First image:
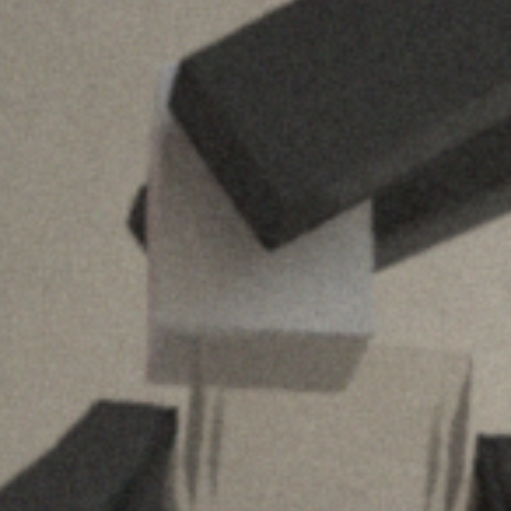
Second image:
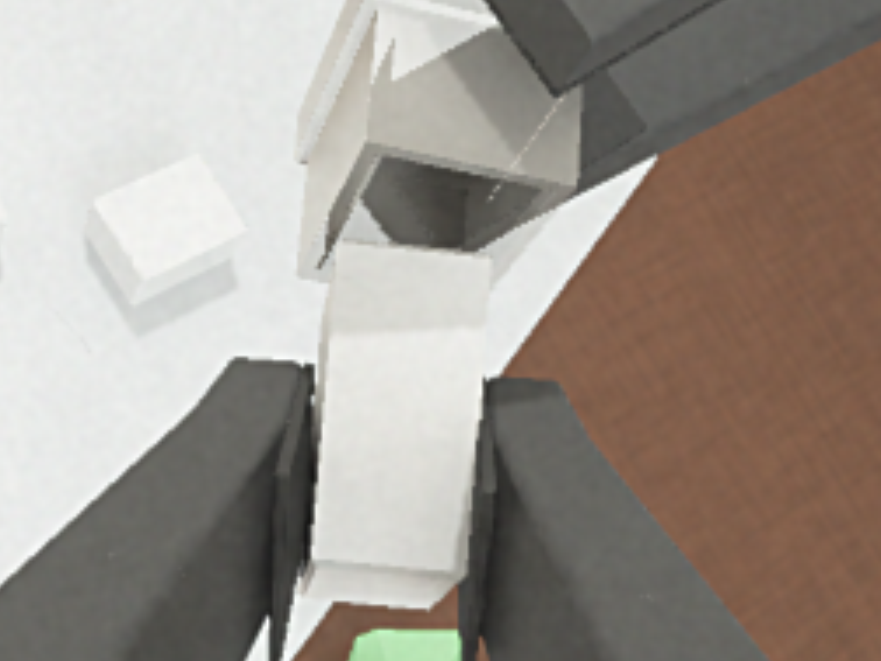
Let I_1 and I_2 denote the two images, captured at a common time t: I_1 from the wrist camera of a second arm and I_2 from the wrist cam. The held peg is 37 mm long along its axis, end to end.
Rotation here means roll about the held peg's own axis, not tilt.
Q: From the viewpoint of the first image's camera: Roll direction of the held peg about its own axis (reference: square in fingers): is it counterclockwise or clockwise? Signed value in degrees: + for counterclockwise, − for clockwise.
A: 5
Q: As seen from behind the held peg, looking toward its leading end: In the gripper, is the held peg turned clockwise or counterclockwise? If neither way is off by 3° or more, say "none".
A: Clockwise
